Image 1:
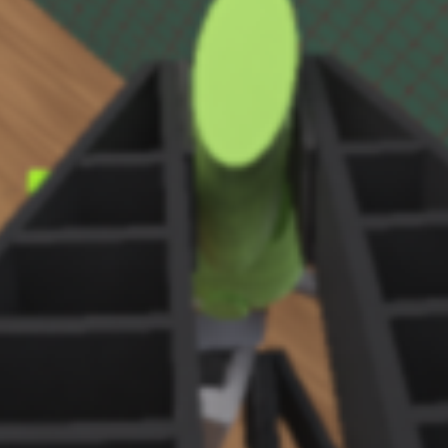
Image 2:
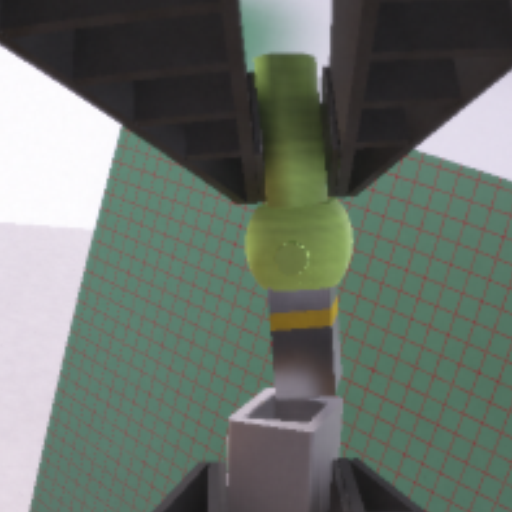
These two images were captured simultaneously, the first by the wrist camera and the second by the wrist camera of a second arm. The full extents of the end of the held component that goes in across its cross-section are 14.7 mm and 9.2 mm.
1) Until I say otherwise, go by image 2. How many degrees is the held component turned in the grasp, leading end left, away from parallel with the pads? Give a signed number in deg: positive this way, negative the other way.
0

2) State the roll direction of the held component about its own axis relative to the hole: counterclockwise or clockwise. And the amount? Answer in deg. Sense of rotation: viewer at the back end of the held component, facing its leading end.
9° counterclockwise

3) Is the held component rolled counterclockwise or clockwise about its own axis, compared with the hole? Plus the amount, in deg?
9° counterclockwise

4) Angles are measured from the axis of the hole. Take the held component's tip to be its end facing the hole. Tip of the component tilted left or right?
Right

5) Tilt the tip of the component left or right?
Left

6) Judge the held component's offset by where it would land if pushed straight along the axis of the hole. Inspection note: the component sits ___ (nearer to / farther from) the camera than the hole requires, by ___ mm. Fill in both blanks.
Farther from, 4.1 mm

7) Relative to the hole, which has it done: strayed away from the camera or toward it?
away

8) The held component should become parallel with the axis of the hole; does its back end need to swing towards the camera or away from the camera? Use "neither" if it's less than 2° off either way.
neither
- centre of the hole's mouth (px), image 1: [201, 338]
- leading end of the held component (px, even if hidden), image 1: [231, 302]
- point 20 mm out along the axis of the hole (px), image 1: [224, 269]
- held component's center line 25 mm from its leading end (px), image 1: [237, 207]
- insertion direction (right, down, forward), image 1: [-0.09, 0.62, 0.78]
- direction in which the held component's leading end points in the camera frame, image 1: [0.03, 0.63, 0.77]
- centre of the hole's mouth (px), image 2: [288, 408]
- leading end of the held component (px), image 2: [310, 387]
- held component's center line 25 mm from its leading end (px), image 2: [300, 235]
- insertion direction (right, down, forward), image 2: [-0.03, 0.96, 0.28]
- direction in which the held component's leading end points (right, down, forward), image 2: [0.09, 0.96, 0.26]
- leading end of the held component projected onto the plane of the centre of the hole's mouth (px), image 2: [309, 402]
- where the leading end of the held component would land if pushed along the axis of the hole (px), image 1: [228, 310]

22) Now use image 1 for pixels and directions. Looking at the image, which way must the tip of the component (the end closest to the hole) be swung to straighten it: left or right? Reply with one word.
left

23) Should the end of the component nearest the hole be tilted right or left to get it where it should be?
left
